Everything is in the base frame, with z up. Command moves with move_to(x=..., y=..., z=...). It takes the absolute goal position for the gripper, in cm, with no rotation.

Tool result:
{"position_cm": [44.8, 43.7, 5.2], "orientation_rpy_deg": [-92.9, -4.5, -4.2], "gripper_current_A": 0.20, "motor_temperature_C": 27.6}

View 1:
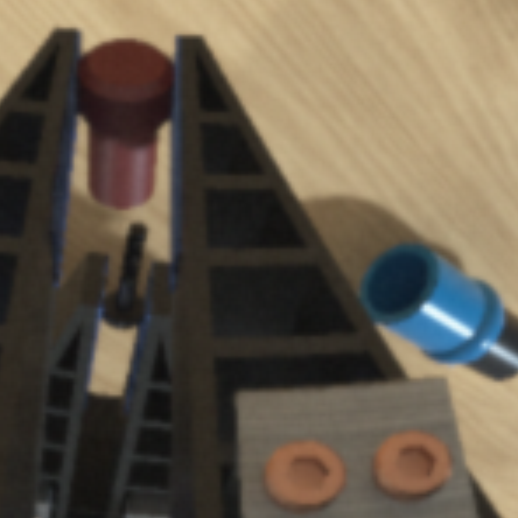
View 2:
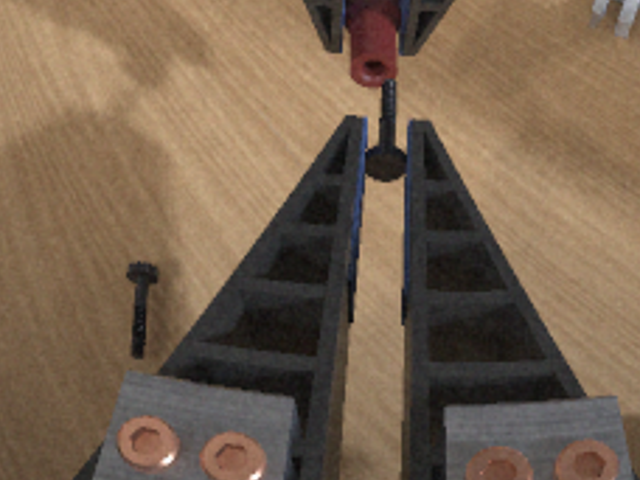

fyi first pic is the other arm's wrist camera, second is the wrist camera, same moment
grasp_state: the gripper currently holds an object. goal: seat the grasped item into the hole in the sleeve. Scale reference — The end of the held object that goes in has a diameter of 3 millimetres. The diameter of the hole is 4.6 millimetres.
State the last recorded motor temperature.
27.6 C
